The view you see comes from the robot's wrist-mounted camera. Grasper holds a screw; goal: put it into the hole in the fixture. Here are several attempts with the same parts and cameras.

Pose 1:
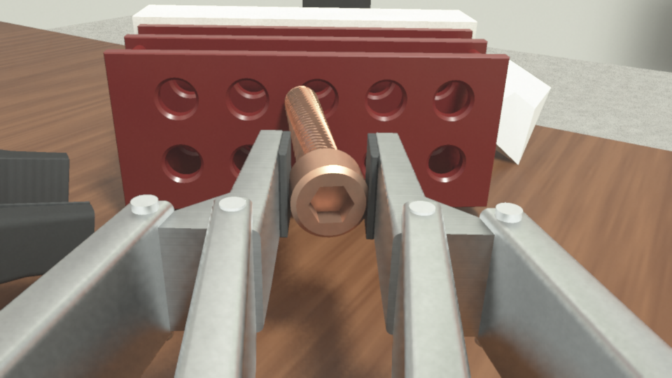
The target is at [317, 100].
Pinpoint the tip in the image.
[301, 101]
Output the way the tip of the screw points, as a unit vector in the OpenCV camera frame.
[-0.14, -0.43, 0.89]

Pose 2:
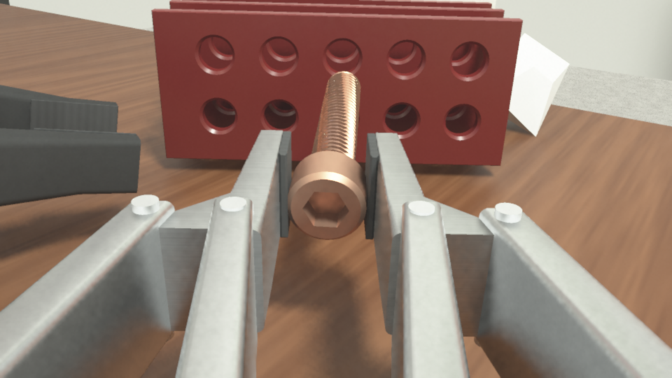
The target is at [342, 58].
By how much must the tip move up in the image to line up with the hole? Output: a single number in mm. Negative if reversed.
4.5
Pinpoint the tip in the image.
[343, 87]
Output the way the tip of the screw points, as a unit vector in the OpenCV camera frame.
[0.06, -0.50, 0.86]

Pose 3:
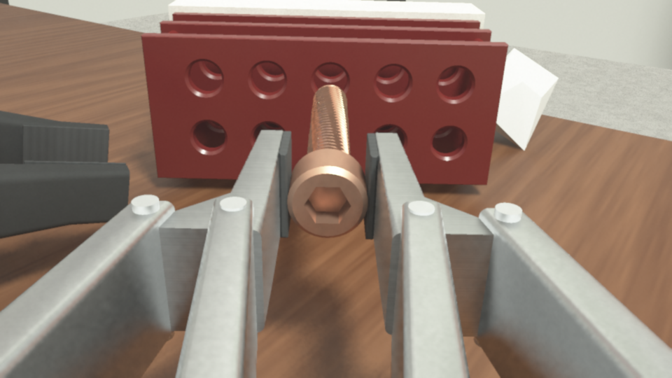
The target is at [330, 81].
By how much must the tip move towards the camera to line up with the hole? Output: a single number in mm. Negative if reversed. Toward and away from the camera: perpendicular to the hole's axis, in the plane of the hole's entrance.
0.0
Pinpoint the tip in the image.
[329, 100]
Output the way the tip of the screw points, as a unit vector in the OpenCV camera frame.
[0.00, -0.44, 0.90]

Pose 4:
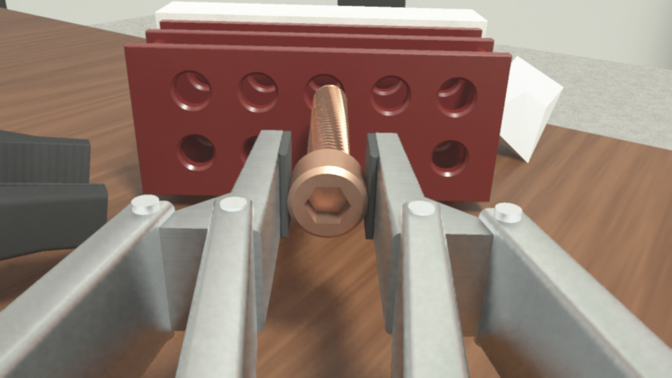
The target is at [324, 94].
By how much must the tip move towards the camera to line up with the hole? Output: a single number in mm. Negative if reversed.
-0.9
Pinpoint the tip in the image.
[329, 100]
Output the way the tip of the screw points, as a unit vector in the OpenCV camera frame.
[0.00, -0.44, 0.90]

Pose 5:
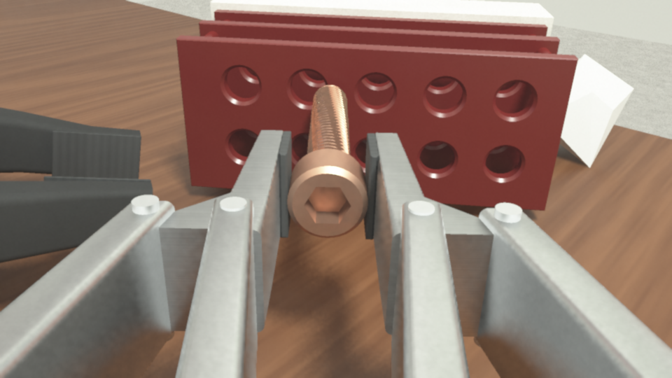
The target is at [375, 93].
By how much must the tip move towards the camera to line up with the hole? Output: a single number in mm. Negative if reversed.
4.4
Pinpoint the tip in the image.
[329, 100]
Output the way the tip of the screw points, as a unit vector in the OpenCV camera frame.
[0.00, -0.44, 0.90]

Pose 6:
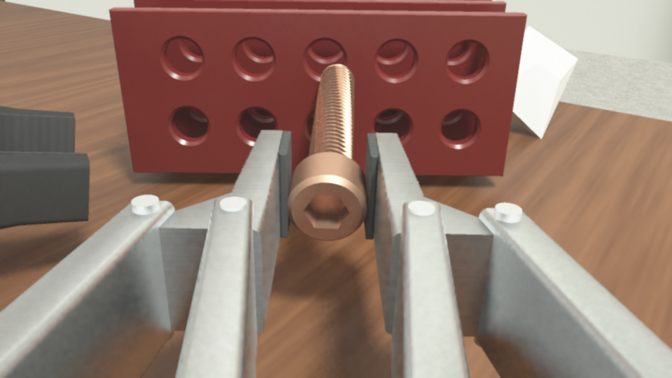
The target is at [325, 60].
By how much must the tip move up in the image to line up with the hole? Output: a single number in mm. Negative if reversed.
6.4
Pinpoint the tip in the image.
[337, 79]
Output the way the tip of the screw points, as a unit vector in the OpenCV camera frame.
[0.03, -0.54, 0.84]

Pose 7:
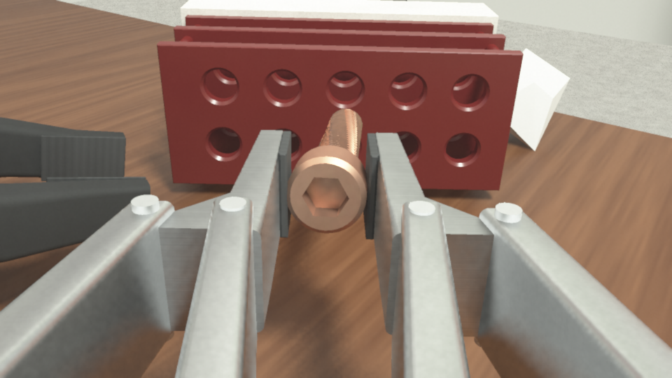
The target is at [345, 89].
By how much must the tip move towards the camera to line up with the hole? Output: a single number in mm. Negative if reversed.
4.5
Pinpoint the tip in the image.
[345, 124]
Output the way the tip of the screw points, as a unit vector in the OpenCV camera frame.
[0.07, -0.31, 0.95]

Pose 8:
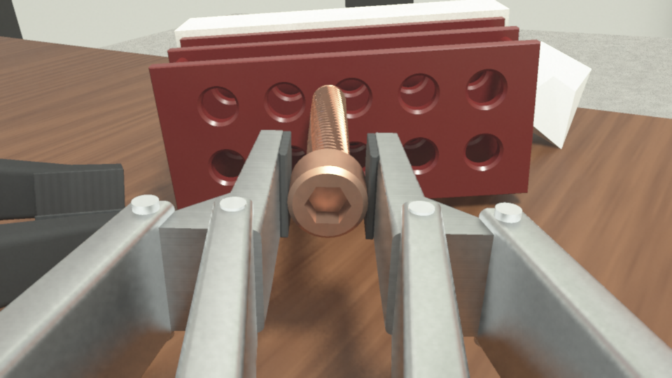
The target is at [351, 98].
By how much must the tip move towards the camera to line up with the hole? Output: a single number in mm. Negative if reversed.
-1.8
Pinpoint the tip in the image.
[328, 100]
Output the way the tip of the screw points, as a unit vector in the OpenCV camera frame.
[-0.01, -0.44, 0.90]
